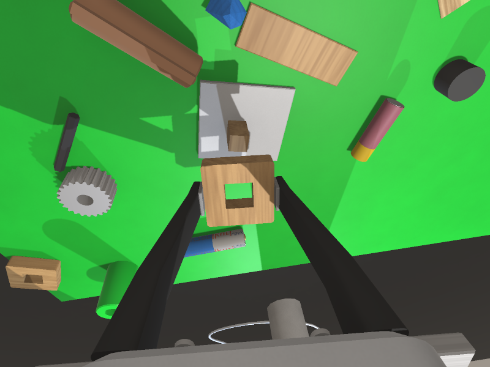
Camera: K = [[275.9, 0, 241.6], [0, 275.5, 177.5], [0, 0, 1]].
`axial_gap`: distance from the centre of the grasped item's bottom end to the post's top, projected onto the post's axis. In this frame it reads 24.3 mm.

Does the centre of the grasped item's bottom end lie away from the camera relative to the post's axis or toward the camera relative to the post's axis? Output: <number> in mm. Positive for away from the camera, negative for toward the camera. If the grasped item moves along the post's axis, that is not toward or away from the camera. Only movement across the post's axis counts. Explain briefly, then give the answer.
Leading end at (238, 186), post at (238, 143)
Gap along the axis ≈ 24.3 mm
Pushed straight on, it lands at (235, 164)
Its miss has a component of 19.3 px away from the camera
Scale that way ≈ 1.14 px/mm
Offset = 19.3 / 1.14 = 16.9 mm
So: 16.9
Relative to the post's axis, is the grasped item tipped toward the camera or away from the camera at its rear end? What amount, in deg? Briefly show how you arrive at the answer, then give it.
If it were straight, the grasped item would be seen about 44° from end-on
It's seen about 28° from end-on
Its rear end leans 44 - 28 = 16° toward the camera, so its leading end points away from the camera
So: Toward, 16°
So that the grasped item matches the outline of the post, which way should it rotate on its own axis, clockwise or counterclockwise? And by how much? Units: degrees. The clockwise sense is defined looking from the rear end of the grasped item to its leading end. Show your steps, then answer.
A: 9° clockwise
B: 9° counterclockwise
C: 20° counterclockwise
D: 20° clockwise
Across its leading end, its midline runs from (205, 189) to (271, 184)
Matched to the post, that would run from (205, 184) to (271, 189)
So it's rolled about 9° counterclockwise
So: A
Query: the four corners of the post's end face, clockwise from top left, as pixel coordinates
(230, 135), (249, 136), (246, 152), (228, 151)
